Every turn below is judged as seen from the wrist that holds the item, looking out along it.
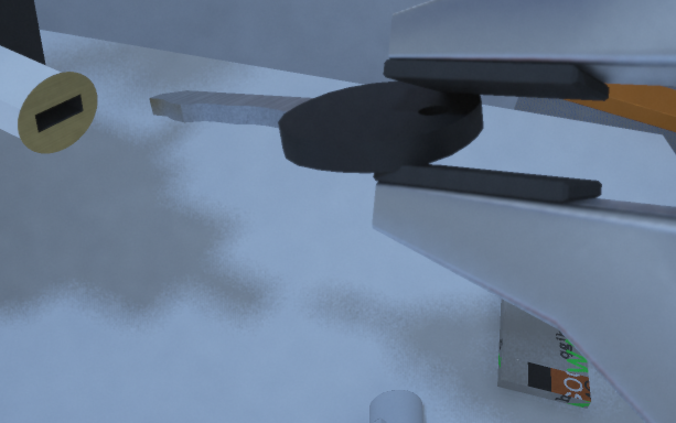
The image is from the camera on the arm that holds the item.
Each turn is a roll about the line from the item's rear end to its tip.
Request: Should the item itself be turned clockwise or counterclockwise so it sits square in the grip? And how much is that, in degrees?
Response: 23 degrees clockwise
